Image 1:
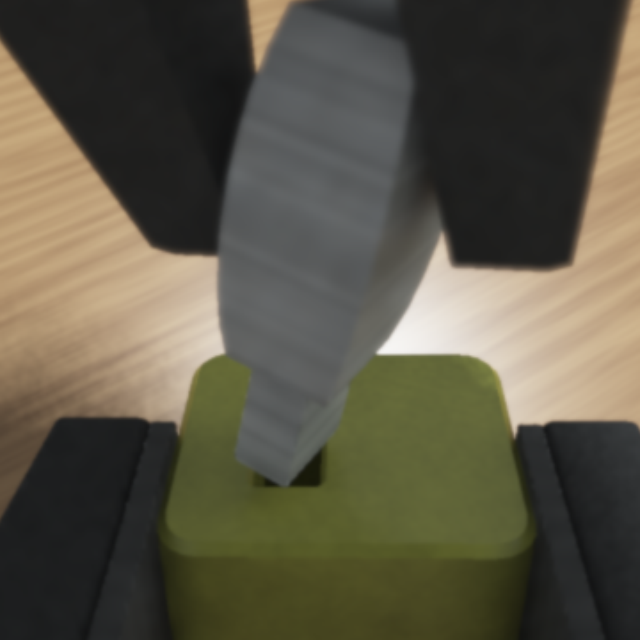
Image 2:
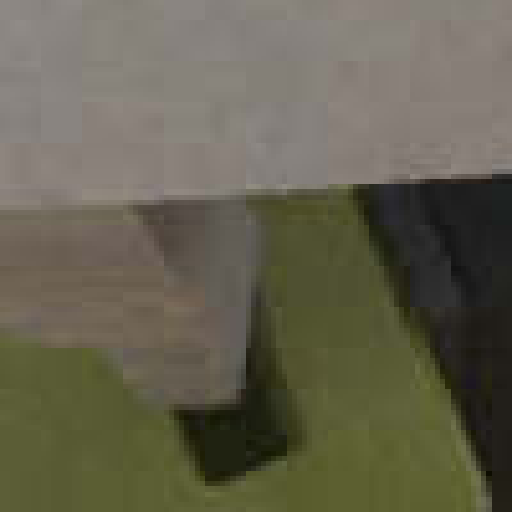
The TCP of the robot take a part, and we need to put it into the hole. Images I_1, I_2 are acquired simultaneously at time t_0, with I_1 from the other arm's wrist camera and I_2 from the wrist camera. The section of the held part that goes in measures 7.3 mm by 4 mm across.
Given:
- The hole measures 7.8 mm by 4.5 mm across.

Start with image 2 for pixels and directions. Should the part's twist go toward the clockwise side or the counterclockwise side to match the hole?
counterclockwise
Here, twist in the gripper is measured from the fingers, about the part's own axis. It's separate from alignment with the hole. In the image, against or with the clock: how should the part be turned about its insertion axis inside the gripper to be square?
against the clock
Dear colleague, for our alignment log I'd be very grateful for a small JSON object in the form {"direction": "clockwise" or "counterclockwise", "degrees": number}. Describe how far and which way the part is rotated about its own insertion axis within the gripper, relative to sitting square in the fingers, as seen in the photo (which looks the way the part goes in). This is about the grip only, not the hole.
{"direction": "clockwise", "degrees": 7}
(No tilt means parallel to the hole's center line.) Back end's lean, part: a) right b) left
b
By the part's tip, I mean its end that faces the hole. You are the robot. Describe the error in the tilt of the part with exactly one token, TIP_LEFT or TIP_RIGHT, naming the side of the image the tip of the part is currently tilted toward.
TIP_RIGHT
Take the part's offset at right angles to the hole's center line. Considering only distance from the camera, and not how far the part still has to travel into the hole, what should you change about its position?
Move it closer to the camera
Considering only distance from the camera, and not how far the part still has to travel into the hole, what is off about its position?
It is too far from the camera
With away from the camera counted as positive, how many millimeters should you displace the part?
-1.9 mm
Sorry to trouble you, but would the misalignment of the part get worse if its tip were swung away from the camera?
Yes
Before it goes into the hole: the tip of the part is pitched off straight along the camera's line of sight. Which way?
Away from the lens
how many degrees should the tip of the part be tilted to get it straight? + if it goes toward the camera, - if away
+2°
